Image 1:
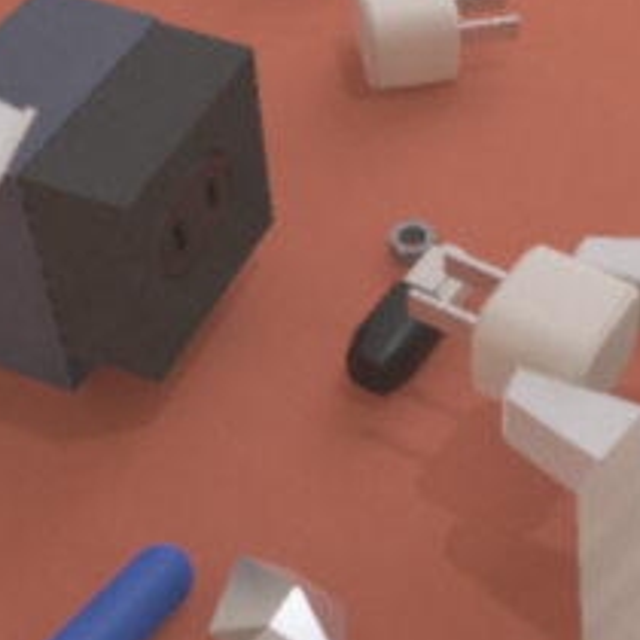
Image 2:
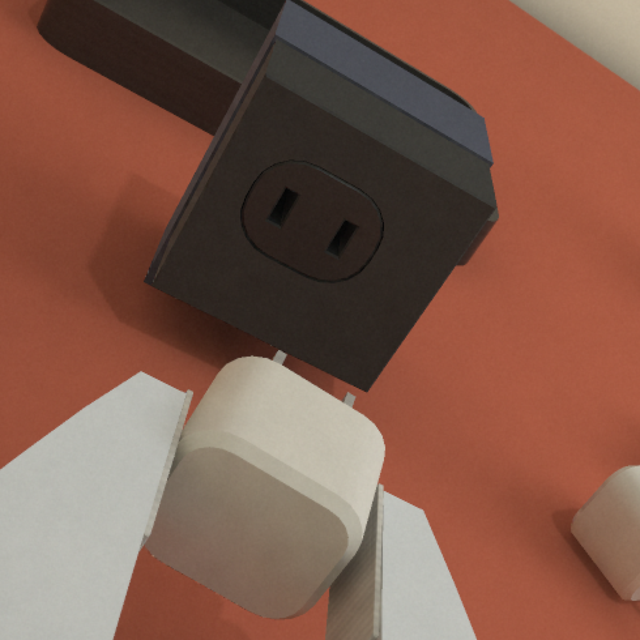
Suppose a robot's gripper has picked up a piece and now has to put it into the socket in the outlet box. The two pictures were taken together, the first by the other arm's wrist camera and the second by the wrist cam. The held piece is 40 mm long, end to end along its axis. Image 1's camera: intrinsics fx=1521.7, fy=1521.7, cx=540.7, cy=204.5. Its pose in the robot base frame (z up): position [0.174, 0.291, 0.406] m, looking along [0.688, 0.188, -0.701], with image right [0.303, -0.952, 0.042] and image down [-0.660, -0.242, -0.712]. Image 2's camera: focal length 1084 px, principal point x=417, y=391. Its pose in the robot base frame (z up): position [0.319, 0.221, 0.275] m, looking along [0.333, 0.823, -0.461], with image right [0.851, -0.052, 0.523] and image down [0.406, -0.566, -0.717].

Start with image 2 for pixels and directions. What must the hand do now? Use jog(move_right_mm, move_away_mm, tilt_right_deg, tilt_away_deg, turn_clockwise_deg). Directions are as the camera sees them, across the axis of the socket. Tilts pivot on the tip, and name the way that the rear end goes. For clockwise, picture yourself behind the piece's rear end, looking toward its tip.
jog(-3.0, -6.3, 8, 3, -1)
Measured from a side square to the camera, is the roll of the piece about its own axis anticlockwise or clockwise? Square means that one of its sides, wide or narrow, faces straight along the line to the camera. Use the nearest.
Clockwise
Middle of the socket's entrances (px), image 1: x=196, y=215
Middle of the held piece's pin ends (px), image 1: x=427, y=280
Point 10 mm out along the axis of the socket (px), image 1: x=242, y=229
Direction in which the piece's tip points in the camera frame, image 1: [-0.87, -0.37, 0.31]
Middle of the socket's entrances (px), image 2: x=312, y=223
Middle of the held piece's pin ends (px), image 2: x=308, y=386
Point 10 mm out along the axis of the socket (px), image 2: x=309, y=246
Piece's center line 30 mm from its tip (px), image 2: x=262, y=492
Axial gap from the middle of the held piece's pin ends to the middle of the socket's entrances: 46.7 mm
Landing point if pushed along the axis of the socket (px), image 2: x=323, y=255
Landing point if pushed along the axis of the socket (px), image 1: x=212, y=215
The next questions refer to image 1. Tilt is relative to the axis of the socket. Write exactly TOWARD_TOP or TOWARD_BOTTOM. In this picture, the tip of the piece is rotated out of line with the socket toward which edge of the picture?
TOWARD_TOP
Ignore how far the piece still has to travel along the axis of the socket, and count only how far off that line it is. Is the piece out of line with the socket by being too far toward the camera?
No
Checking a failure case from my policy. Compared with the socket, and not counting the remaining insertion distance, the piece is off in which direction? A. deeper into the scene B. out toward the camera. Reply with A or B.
A
